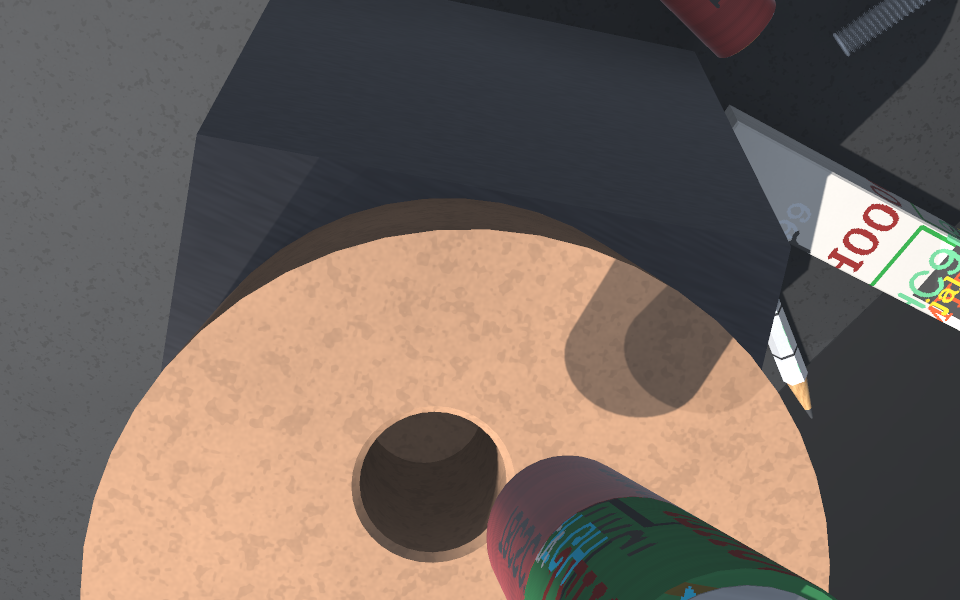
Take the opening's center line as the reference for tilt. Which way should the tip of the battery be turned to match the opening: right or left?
Right
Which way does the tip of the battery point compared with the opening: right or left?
Left
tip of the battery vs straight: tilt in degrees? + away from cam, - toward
+11°
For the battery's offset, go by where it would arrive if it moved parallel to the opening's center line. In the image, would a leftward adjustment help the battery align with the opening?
Yes
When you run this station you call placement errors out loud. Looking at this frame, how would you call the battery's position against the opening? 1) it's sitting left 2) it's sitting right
2
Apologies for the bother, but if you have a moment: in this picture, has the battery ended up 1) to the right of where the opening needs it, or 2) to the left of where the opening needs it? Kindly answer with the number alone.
1
